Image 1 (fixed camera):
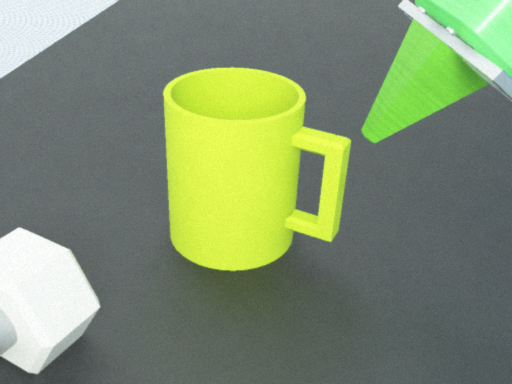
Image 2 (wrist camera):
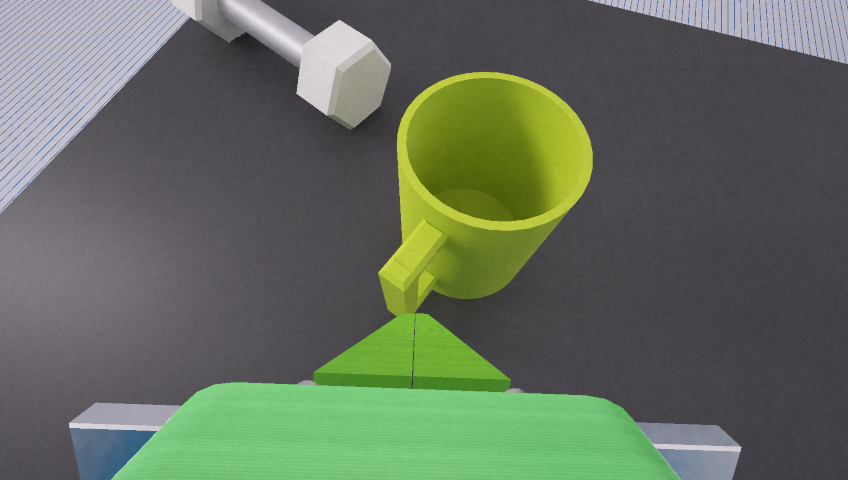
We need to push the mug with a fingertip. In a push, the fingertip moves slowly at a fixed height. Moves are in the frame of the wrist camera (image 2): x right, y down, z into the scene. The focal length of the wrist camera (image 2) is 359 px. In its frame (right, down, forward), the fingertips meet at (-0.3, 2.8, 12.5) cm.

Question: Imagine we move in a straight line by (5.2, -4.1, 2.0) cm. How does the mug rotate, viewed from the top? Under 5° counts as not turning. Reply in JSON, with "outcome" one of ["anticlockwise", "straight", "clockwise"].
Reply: {"outcome": "anticlockwise"}

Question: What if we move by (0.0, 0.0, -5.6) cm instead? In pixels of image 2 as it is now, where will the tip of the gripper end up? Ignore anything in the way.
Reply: (407, 387)

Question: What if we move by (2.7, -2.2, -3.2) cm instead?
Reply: (514, 262)

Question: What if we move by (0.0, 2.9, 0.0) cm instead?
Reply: (414, 403)

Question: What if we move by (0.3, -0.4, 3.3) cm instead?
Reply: (423, 295)
